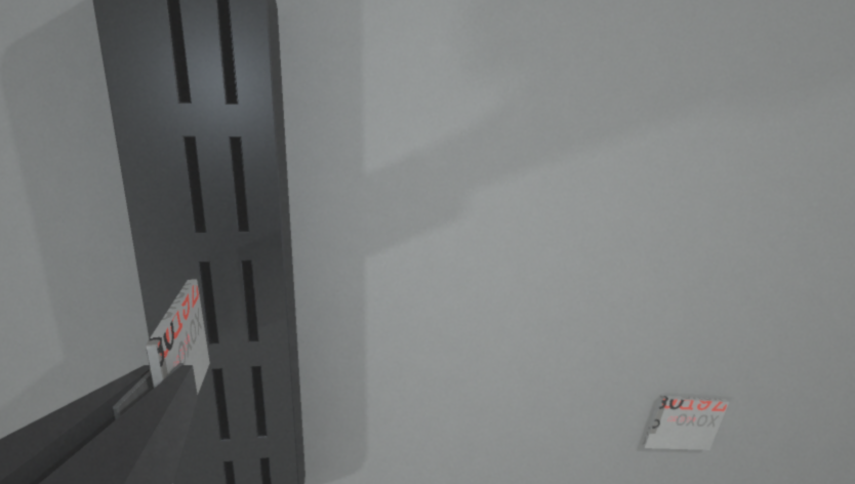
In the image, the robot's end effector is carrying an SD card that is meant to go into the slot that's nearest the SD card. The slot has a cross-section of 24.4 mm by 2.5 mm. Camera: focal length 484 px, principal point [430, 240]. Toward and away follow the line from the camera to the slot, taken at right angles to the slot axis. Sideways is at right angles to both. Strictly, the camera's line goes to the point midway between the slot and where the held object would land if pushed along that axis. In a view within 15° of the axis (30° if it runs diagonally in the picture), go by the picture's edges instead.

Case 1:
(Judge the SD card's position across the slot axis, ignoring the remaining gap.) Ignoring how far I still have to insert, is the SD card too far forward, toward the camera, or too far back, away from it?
It's too far back.
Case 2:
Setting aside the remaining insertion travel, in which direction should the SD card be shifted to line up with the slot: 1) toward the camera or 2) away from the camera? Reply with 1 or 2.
1
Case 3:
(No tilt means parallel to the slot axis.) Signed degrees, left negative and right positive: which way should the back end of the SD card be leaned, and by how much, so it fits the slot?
-2°
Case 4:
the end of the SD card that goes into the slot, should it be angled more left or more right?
right
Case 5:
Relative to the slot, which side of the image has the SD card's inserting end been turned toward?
Left
